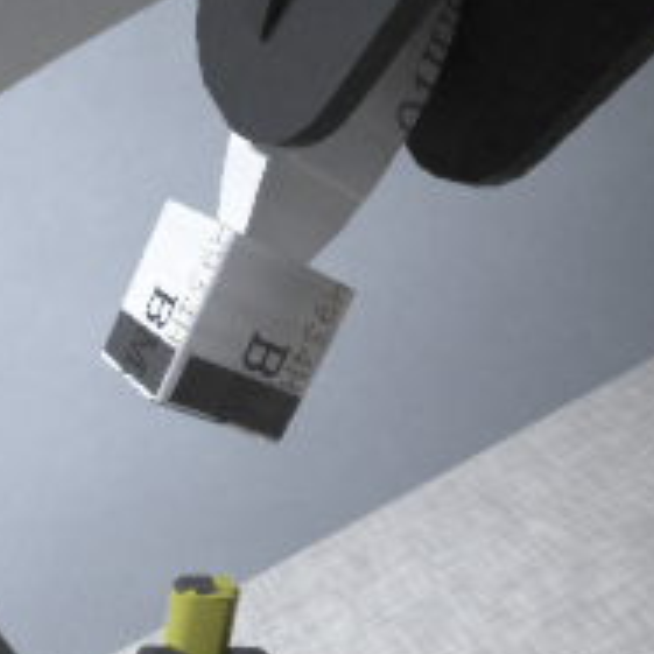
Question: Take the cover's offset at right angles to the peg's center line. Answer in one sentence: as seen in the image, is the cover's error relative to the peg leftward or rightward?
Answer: Its error is leftward.
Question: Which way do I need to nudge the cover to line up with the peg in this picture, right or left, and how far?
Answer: Right, 3.9 mm
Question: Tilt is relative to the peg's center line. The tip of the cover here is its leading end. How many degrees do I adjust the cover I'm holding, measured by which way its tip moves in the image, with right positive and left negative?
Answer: 18°
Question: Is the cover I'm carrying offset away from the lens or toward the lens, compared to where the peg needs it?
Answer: It's offset toward the lens.
